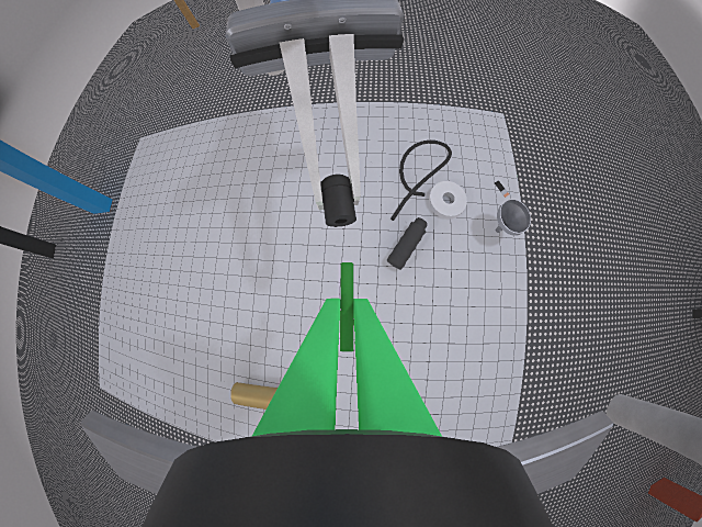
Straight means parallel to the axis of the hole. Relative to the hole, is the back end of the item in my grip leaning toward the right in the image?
No

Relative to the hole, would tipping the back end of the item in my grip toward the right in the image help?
Yes

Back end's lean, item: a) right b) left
b
